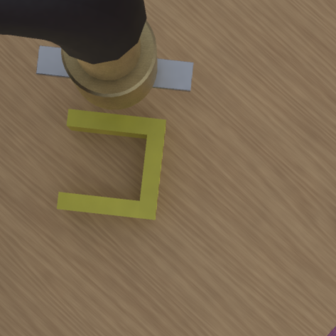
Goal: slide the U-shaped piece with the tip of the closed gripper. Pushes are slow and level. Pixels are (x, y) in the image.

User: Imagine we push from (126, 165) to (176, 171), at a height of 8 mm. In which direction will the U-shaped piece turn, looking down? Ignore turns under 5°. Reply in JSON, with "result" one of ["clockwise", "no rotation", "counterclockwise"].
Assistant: {"result": "no rotation"}
